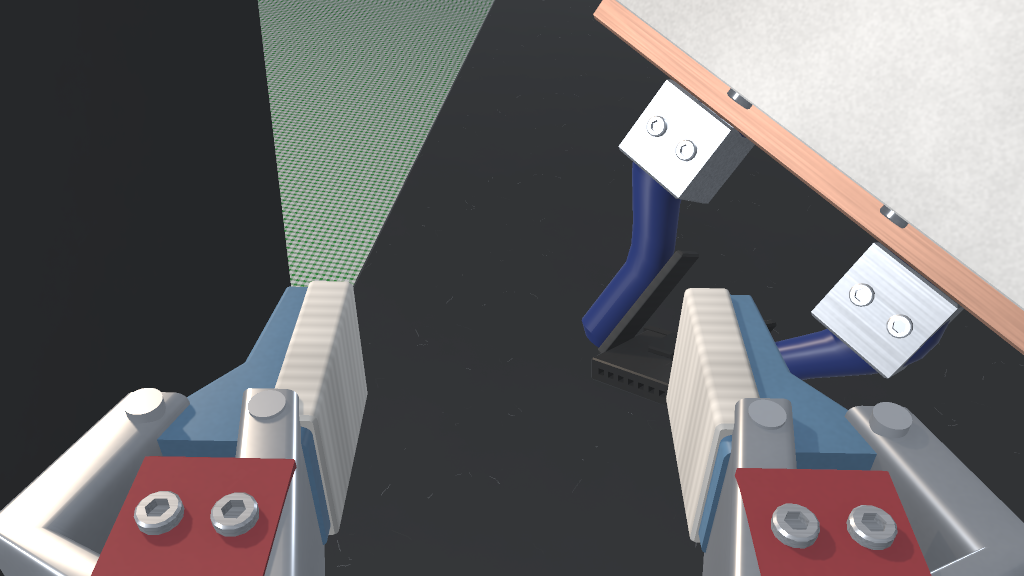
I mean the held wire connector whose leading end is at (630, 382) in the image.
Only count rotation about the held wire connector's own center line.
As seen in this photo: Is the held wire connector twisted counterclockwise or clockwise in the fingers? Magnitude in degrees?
counterclockwise, 30 deg
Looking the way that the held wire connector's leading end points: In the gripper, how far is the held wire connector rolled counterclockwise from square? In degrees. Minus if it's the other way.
-30
